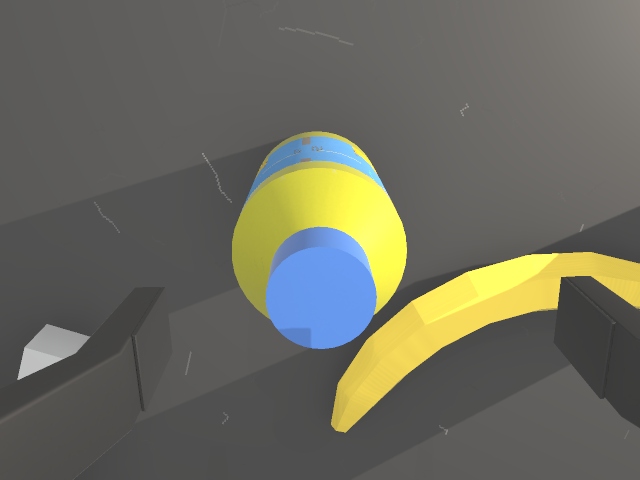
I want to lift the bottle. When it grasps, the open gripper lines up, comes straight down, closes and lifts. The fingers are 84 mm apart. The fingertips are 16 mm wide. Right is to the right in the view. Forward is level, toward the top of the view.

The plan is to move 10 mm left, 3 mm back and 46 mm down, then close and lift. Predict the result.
It's held firmly, and lifts cleanly.

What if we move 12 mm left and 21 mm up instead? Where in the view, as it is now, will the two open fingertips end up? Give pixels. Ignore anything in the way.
(75, 372) and (537, 360)

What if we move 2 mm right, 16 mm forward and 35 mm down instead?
(201, 207) and (518, 199)

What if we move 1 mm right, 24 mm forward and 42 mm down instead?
(201, 173) and (510, 165)

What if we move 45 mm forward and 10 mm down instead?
(164, 104) and (566, 95)
